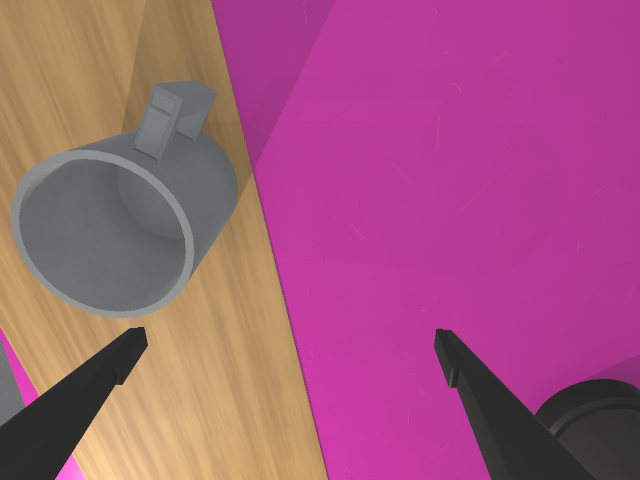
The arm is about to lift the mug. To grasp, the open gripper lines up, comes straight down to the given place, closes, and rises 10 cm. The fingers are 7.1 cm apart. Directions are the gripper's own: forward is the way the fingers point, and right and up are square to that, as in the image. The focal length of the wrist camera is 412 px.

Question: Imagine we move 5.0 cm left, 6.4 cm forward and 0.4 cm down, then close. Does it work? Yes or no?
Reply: No

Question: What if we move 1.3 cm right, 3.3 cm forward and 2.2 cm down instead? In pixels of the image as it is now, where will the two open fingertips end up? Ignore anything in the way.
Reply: (234, 329) and (443, 331)

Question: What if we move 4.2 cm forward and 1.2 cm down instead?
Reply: (201, 291) and (402, 291)

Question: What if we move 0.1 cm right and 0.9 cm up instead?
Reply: (144, 305) and (442, 306)

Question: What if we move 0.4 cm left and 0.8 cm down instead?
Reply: (137, 363) and (415, 365)
